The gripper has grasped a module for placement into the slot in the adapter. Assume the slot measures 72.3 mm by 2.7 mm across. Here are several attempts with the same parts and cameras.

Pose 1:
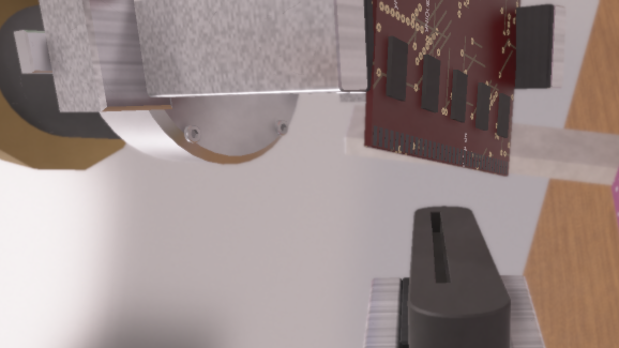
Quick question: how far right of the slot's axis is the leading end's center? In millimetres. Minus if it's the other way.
3
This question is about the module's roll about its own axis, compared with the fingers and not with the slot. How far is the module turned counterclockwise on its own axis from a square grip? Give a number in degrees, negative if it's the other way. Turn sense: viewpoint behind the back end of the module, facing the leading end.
8
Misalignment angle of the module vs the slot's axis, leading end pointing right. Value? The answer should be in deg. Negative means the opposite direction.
-4
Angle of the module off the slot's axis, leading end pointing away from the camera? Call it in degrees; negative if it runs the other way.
-10
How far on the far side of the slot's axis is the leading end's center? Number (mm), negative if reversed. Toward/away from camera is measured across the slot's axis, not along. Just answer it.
8
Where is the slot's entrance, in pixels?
[438, 238]
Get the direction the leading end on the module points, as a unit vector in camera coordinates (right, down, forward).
[-0.05, 0.99, 0.14]

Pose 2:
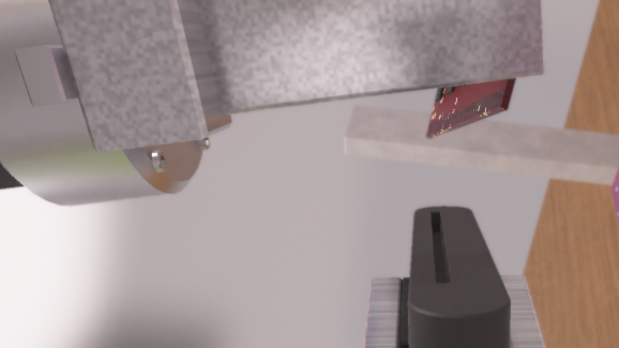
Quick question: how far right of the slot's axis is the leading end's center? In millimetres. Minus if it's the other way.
5
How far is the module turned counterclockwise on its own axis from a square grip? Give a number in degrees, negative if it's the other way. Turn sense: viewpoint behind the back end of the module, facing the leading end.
8
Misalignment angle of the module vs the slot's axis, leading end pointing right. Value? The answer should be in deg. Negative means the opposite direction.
-15
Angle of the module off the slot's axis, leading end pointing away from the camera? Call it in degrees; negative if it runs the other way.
-12
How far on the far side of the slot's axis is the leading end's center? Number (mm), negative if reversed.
19
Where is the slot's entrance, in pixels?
[438, 238]
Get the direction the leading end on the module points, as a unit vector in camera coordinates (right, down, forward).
[-0.25, 0.96, 0.13]

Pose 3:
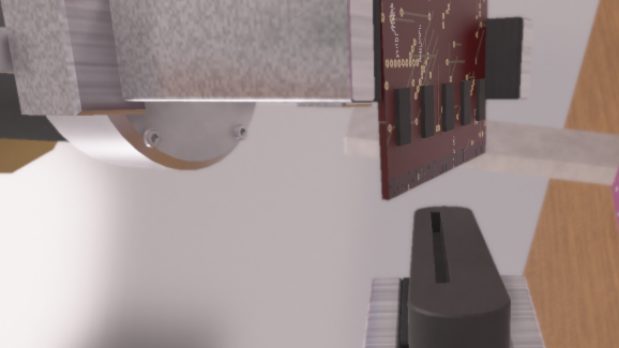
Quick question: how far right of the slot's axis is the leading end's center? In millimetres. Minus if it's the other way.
1
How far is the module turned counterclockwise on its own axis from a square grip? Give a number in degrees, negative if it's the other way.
8
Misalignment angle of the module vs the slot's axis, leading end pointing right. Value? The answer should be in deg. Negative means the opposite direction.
0
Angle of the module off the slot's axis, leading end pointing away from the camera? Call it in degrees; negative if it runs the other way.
2
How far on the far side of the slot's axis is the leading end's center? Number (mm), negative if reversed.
14
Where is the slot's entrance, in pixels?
[438, 238]
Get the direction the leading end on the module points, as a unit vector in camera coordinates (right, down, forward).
[0.03, 0.93, 0.35]

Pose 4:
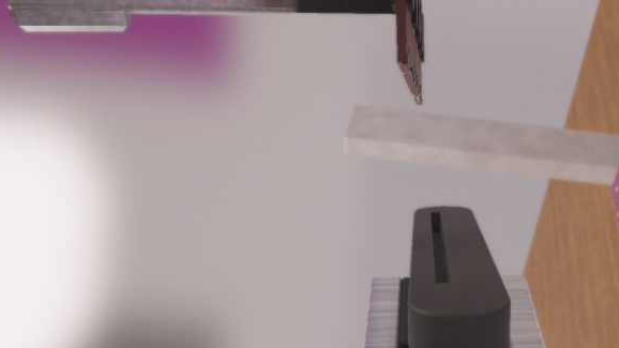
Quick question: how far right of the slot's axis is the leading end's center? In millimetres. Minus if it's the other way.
-5
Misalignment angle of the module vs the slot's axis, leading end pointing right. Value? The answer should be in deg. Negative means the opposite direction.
0
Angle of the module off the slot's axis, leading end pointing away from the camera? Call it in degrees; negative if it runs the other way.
-6
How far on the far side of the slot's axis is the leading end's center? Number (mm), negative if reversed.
0
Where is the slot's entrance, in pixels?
[438, 238]
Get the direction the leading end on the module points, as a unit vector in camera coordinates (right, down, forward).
[0.02, 0.98, 0.21]

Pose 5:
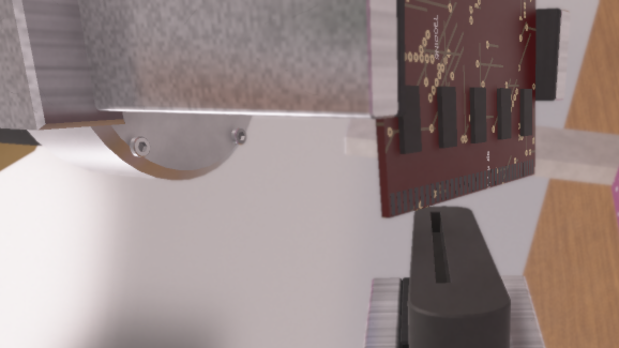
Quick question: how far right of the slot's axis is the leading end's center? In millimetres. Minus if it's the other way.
8
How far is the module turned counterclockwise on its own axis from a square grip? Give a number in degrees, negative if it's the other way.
0
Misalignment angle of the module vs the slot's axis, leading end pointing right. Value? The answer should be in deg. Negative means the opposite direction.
2
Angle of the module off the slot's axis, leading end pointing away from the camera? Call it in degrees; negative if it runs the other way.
-2
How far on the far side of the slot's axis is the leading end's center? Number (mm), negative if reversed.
-10
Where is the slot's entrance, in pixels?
[438, 238]
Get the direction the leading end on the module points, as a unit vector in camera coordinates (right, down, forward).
[0.05, 0.96, 0.29]

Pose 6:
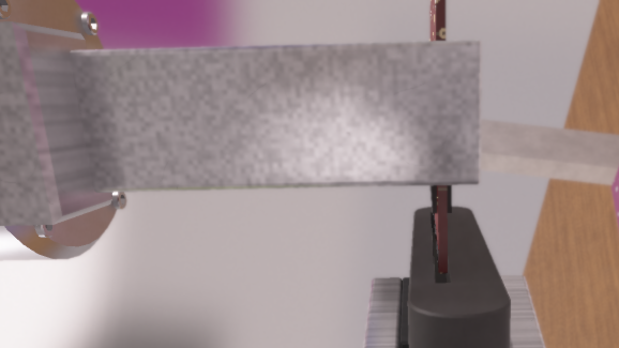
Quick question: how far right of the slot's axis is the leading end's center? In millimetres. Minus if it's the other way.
0
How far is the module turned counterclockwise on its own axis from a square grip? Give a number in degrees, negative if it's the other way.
0
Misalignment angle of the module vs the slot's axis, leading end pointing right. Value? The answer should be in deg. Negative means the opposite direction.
0
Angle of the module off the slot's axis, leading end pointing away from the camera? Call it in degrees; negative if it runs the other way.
0
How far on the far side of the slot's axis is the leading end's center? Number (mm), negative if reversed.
0
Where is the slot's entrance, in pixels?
[438, 238]
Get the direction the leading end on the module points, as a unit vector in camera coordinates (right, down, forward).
[0.02, 0.95, 0.31]

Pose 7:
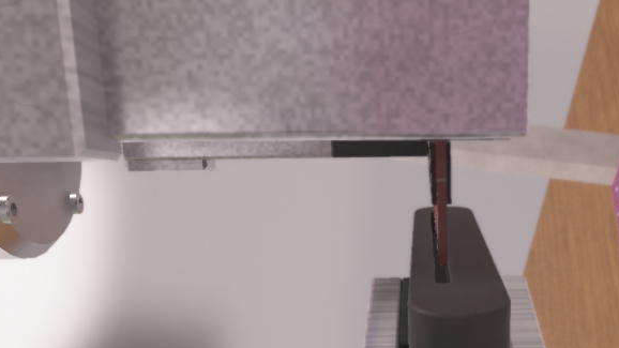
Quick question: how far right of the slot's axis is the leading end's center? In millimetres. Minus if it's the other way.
0
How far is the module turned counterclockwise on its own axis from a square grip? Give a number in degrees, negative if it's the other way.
-10
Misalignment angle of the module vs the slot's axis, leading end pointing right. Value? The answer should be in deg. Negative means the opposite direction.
0
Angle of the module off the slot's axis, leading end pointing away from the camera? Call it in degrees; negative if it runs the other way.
0
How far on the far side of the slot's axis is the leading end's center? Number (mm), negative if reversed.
0
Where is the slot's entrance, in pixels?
[438, 238]
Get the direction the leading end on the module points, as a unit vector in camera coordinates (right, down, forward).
[0.03, 0.95, 0.31]

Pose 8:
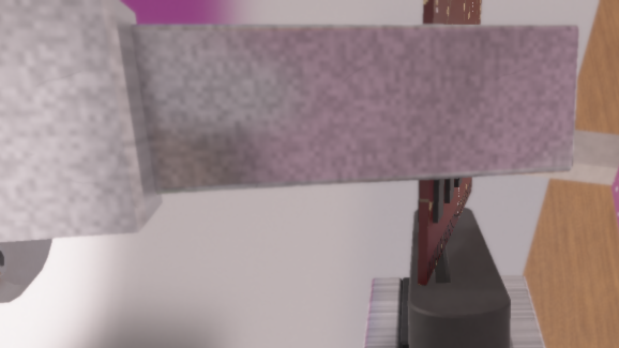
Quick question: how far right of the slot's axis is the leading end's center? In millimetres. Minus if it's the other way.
3
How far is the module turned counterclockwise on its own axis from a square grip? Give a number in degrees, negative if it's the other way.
-25
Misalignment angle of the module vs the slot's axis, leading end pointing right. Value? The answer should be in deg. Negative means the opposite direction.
-2
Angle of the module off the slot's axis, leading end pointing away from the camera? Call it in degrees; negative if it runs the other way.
5
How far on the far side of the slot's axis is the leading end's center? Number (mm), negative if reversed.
-5
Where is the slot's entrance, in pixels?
[438, 238]
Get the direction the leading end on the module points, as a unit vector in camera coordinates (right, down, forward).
[-0.02, 0.92, 0.40]
